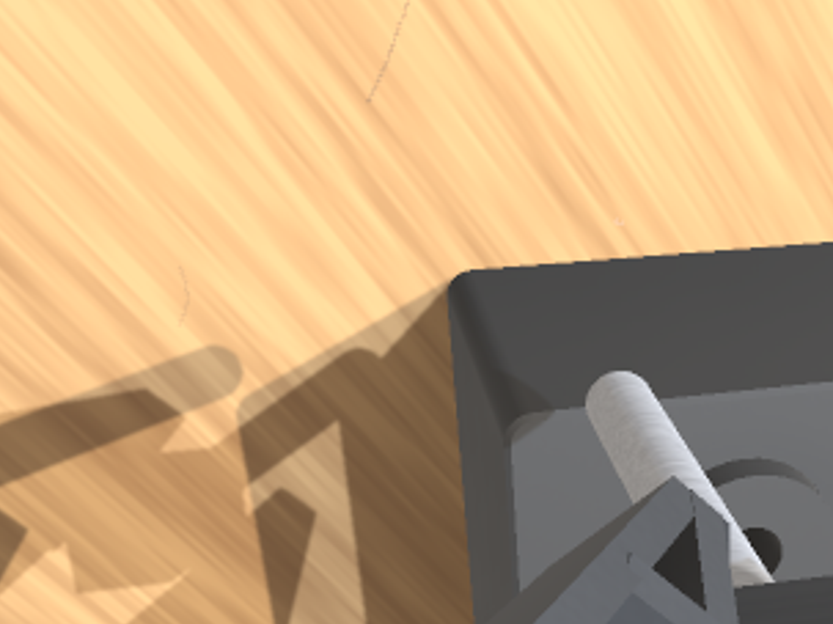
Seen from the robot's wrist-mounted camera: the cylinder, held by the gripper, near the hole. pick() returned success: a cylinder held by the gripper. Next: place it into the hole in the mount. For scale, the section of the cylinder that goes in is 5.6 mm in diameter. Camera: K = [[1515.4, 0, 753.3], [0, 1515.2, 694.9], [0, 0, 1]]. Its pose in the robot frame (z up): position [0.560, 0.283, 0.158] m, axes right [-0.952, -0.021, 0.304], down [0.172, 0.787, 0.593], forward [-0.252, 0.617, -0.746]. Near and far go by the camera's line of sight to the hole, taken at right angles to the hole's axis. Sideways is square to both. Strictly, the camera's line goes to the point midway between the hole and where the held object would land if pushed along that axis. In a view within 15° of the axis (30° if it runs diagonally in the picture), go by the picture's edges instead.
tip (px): [619, 403]
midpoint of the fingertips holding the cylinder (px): [731, 619]
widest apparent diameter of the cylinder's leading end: 67 px
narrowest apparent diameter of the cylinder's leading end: 63 px
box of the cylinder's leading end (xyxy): [586, 371, 651, 435]
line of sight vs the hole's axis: 37.1 degrees
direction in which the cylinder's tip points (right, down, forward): [-0.28, -0.51, 0.82]
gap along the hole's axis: 9.2 mm
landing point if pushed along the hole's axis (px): [594, 356]
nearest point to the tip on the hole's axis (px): [779, 607]
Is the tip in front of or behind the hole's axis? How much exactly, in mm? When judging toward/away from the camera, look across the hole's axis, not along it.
27.4 mm in front
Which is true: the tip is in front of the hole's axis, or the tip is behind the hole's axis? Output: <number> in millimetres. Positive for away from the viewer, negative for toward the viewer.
-27.4
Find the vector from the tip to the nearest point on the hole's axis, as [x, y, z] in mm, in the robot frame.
[-14.7, 23.4, 0.0]
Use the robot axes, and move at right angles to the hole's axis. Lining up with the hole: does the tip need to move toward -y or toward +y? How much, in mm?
23.4 mm +y
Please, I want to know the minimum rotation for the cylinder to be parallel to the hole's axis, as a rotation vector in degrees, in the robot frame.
[-6, -2, 0]
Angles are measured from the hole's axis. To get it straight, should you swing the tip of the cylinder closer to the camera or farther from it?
closer
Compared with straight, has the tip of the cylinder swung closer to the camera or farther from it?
farther
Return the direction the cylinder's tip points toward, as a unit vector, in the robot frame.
[-0.03, 0.11, -0.99]
